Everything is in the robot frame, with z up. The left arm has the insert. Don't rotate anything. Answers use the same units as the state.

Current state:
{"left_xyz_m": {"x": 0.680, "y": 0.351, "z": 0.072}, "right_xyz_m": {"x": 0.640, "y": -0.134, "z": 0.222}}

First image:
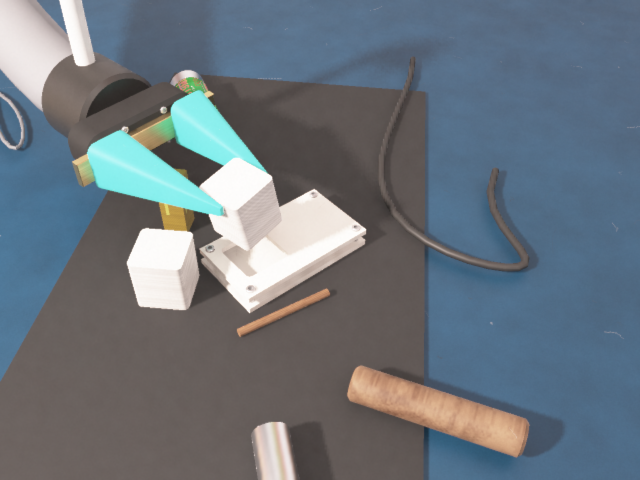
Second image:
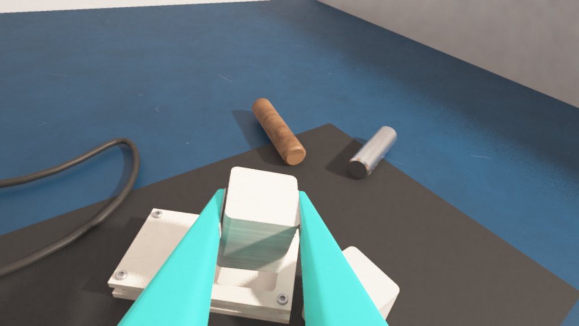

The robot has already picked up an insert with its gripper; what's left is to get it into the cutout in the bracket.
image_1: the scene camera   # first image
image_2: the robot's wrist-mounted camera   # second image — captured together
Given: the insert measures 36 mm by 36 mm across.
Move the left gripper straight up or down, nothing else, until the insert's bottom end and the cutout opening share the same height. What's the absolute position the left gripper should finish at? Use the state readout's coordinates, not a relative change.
{"x": 0.680, "y": 0.351, "z": 0.047}

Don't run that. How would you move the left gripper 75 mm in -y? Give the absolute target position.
{"x": 0.680, "y": 0.276, "z": 0.072}
